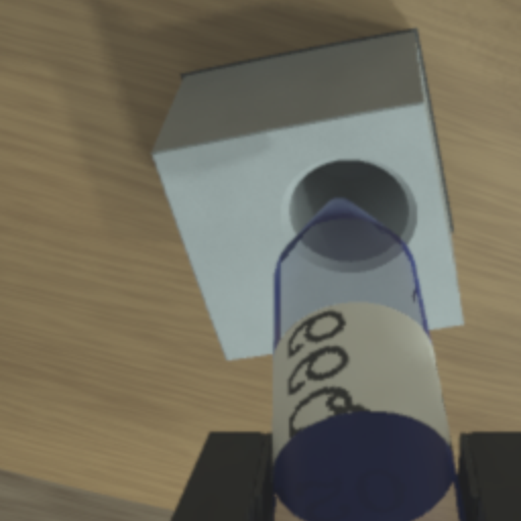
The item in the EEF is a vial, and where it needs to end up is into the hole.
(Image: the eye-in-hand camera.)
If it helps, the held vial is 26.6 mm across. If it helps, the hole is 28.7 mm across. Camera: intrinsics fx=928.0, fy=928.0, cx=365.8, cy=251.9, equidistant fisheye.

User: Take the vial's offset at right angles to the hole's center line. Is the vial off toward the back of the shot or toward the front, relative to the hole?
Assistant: Toward the front

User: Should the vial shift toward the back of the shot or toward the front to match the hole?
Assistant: Toward the back

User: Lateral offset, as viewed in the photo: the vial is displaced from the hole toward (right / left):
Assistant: Left

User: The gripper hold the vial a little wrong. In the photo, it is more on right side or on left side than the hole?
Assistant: Left side

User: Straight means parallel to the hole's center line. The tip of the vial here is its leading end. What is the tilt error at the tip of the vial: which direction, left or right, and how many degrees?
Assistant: Left, 4°
